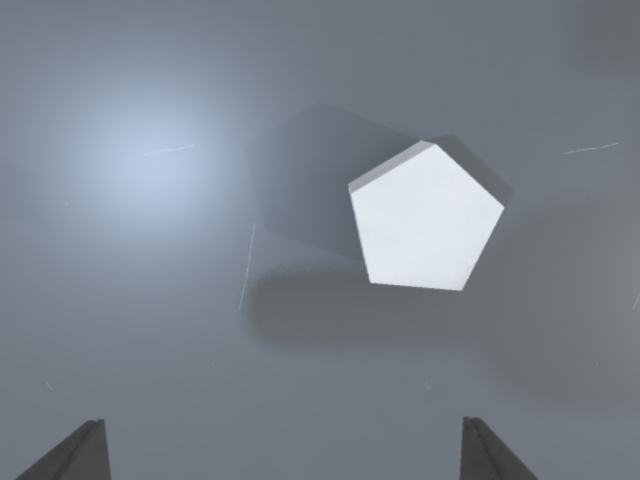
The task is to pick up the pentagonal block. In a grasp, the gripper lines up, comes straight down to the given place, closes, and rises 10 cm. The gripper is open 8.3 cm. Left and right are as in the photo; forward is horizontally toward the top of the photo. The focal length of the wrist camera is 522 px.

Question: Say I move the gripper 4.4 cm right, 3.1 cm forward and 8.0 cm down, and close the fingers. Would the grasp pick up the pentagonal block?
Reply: Yes
